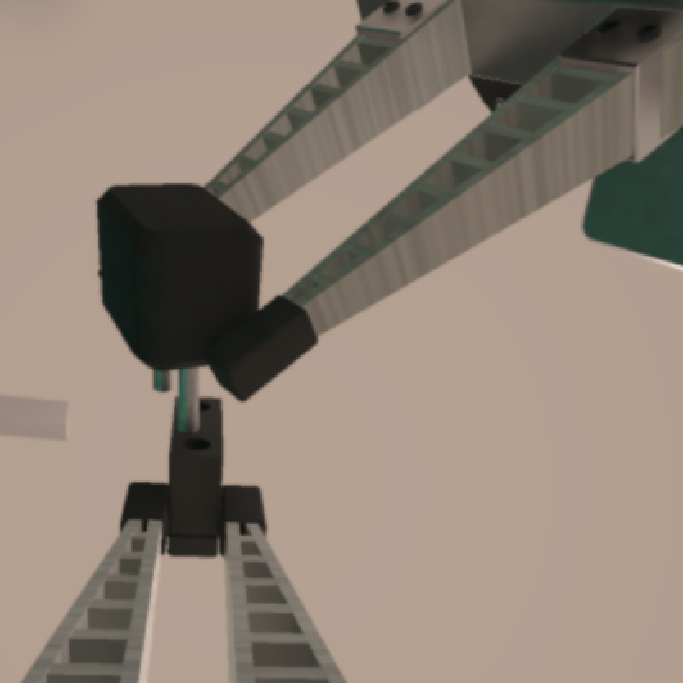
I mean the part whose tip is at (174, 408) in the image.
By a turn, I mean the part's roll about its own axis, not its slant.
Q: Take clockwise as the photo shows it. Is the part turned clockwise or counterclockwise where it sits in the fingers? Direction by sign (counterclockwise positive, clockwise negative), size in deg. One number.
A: -11

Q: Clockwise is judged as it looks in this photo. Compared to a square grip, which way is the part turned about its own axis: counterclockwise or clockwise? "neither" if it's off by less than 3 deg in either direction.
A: clockwise

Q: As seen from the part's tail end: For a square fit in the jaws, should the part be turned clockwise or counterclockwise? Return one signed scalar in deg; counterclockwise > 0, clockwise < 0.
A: 11
